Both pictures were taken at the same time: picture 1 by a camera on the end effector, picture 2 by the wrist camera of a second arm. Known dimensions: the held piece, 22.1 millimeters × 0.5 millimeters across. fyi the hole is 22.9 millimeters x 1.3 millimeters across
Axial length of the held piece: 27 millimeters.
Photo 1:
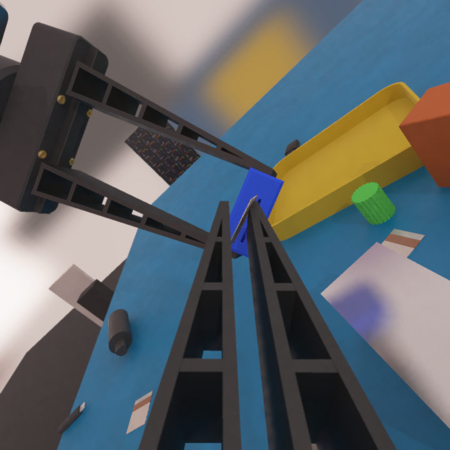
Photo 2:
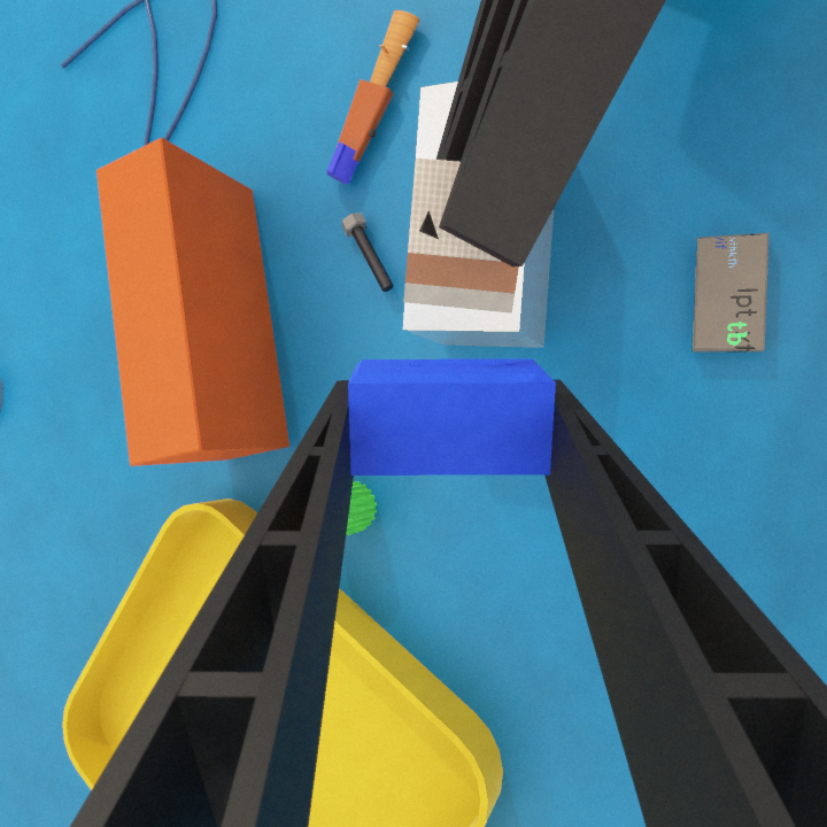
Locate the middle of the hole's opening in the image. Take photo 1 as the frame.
(250, 221)
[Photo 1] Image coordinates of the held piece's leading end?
(246, 217)
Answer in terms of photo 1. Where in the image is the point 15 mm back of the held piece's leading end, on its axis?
(242, 221)
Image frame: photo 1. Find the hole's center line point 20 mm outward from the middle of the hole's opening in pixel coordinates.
(252, 225)
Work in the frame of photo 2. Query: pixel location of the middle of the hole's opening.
(463, 364)
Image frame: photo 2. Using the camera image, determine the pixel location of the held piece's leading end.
(457, 307)
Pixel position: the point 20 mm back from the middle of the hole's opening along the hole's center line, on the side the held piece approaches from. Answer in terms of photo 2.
(465, 269)
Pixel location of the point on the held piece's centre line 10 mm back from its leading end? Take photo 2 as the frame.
(463, 257)
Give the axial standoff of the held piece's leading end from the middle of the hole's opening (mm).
12.5
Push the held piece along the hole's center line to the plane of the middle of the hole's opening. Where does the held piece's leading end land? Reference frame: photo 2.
(456, 367)
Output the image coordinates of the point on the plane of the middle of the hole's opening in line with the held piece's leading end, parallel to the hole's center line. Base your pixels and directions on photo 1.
(246, 215)
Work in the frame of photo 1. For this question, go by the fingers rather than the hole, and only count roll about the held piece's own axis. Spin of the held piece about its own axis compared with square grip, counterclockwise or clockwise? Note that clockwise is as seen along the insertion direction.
clockwise
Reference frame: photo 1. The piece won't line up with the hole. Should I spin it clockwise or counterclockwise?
Spin it 3° counterclockwise.
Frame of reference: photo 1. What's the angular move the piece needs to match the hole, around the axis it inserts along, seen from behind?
3 degrees counterclockwise
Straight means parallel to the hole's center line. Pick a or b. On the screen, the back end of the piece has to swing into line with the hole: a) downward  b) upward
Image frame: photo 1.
b
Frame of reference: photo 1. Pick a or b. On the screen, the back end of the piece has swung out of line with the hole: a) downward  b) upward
a
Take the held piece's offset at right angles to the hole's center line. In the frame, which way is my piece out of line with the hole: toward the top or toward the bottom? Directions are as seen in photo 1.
top
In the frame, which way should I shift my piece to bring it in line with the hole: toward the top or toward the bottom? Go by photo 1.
bottom
